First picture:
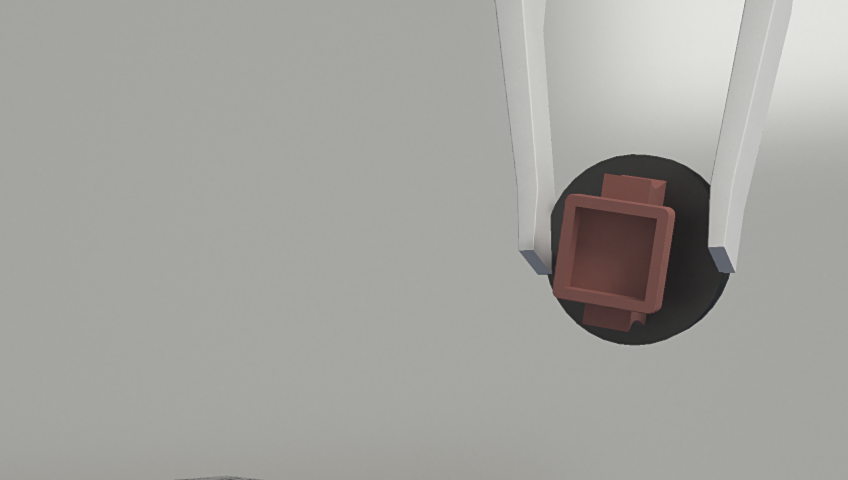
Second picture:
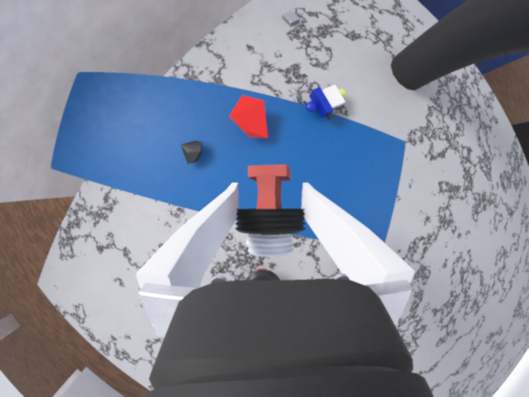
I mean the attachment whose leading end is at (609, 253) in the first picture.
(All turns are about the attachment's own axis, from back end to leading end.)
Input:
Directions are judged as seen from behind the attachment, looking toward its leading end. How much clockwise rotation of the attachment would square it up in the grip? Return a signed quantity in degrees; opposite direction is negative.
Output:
10
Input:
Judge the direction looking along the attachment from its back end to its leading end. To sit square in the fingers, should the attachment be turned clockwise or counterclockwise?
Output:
Clockwise
